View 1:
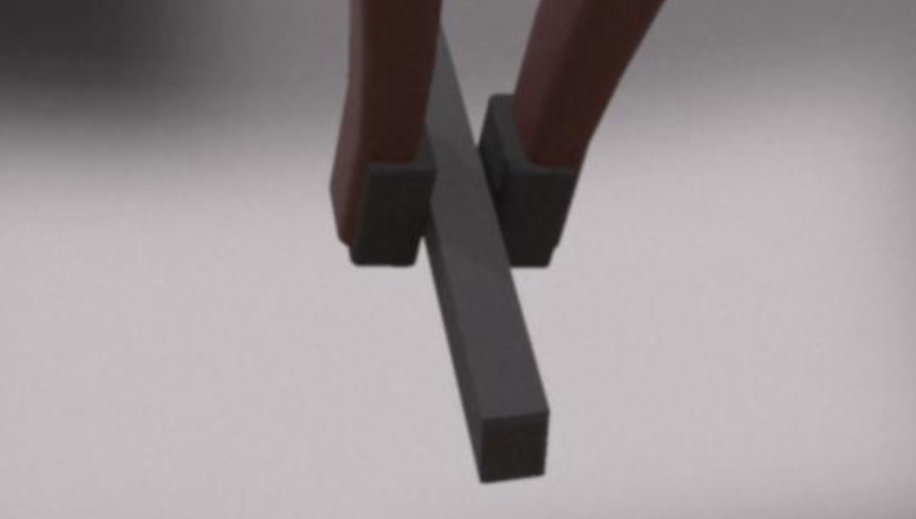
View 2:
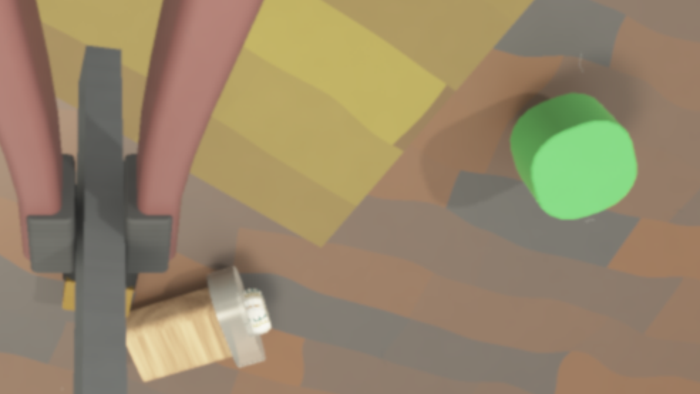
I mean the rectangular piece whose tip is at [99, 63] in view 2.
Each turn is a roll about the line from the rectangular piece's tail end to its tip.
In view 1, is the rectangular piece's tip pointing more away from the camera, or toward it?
toward
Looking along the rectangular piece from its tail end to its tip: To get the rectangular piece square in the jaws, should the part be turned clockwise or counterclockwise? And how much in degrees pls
10° counterclockwise
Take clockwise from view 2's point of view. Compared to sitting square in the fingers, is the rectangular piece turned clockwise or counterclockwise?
clockwise
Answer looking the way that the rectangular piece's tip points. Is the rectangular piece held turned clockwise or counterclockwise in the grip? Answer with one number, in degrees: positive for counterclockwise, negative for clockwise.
-10
